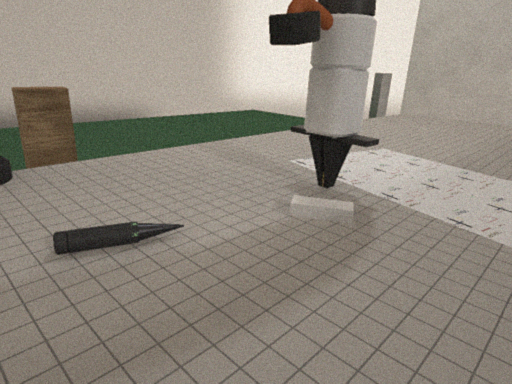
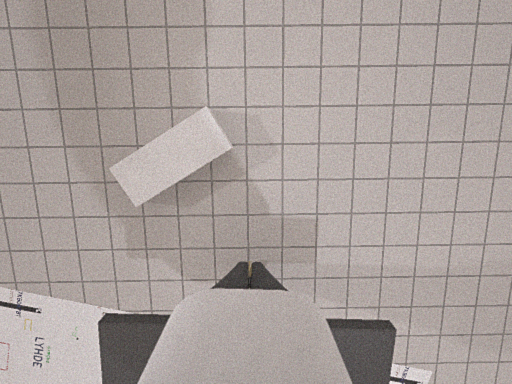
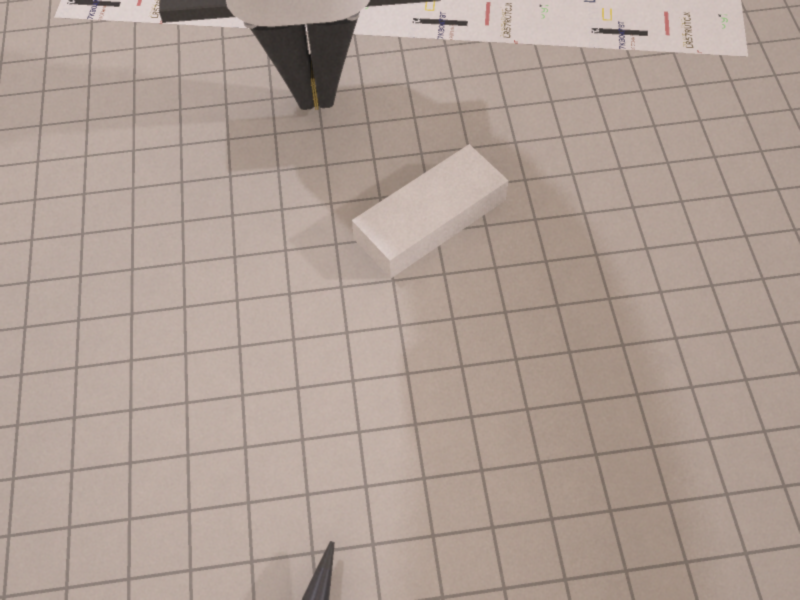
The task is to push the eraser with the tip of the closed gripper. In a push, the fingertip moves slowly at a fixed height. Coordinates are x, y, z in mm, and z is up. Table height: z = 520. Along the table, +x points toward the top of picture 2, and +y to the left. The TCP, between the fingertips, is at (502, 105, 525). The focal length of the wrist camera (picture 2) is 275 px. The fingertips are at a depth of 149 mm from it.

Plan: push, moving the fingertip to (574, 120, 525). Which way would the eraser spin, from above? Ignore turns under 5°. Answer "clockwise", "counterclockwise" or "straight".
counterclockwise
